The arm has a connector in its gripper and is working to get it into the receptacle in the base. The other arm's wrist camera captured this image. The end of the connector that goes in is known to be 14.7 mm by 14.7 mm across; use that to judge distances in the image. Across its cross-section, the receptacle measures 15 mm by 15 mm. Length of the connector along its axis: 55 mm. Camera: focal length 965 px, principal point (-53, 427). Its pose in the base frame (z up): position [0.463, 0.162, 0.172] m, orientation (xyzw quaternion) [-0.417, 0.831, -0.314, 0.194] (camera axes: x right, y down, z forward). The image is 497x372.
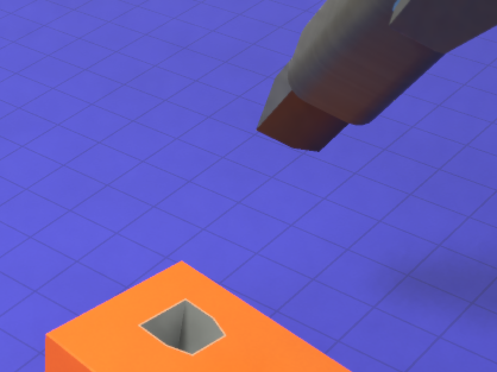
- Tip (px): (294, 119)
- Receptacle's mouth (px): (185, 328)
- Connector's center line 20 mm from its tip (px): (348, 63)
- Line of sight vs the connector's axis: 43°
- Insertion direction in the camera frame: [0.06, 0.68, 0.73]
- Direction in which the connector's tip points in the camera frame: [-0.18, 0.24, 0.95]
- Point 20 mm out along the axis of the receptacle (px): (196, 260)
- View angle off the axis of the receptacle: 49°
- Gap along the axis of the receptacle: 4.35 cm
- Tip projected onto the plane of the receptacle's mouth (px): (259, 278)
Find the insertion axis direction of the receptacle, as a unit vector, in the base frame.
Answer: [0.00, 0.00, -1.00]
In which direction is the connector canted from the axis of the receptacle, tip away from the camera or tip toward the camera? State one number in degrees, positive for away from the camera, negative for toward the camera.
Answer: 24
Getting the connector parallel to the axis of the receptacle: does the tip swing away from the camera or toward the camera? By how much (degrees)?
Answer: 24° toward
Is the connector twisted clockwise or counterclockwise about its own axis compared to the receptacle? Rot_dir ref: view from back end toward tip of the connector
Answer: Counterclockwise
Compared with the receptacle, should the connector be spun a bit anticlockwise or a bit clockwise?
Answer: clockwise
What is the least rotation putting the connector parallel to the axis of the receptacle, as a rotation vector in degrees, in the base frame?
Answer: [5, 31, 0]
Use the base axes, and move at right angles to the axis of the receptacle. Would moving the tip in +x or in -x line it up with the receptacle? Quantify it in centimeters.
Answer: 0.19 cm -x
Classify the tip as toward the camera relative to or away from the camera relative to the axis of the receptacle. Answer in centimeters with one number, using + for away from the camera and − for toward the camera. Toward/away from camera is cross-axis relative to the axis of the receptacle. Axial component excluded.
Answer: 2.30
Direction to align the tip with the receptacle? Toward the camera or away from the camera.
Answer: Toward
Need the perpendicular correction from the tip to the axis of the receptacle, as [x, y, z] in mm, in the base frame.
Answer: [-1.9, 27.4, 0.0]
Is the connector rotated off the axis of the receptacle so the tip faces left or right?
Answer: Left
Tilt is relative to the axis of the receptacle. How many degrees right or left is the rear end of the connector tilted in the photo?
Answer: 21° right.
